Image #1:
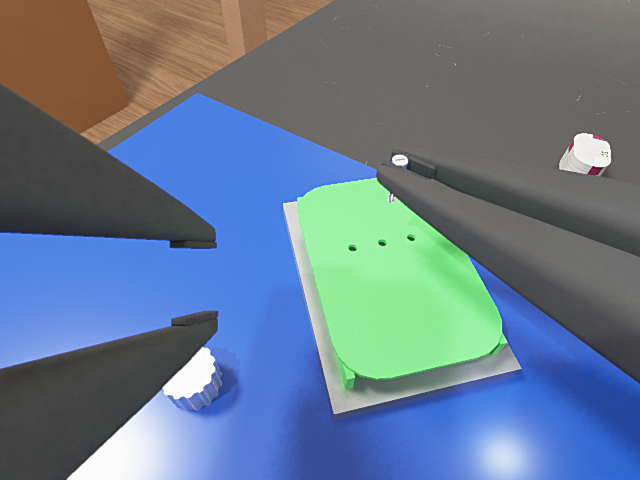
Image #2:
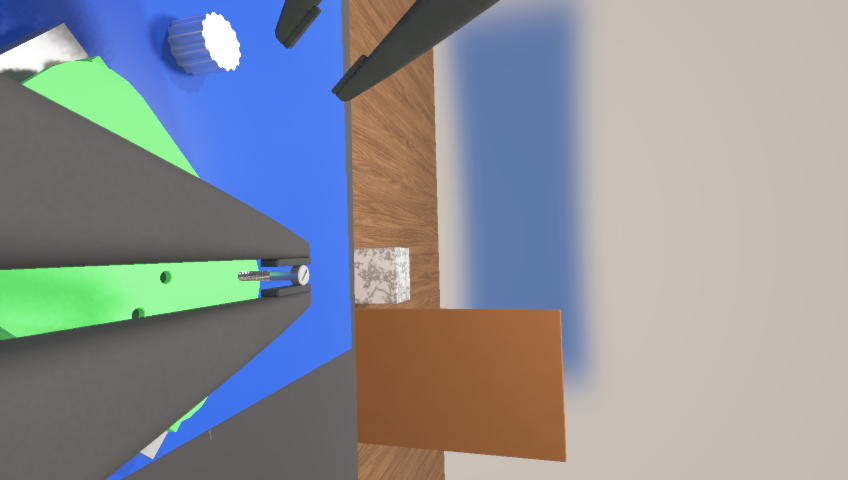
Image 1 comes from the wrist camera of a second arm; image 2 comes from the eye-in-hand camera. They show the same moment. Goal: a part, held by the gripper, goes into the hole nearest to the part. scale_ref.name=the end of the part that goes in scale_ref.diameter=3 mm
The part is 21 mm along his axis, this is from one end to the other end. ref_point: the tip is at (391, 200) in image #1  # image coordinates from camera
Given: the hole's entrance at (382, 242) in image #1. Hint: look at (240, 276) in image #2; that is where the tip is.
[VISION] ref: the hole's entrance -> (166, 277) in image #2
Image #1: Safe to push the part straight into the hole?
Yes. It's lined up and straight, so guide it straight in.
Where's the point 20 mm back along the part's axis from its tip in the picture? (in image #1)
(399, 161)
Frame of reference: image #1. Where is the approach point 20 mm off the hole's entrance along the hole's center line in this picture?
(389, 212)
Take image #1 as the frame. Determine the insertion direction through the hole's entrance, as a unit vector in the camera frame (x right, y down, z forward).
[-0.03, 0.61, 0.79]
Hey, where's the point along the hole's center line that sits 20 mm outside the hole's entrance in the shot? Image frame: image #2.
(221, 276)
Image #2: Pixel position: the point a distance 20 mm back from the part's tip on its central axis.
(301, 275)
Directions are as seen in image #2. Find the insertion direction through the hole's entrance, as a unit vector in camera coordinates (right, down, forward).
[-0.97, 0.04, 0.26]
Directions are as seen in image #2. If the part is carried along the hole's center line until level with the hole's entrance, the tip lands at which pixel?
(167, 277)
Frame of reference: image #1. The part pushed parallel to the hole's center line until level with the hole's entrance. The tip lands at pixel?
(381, 242)
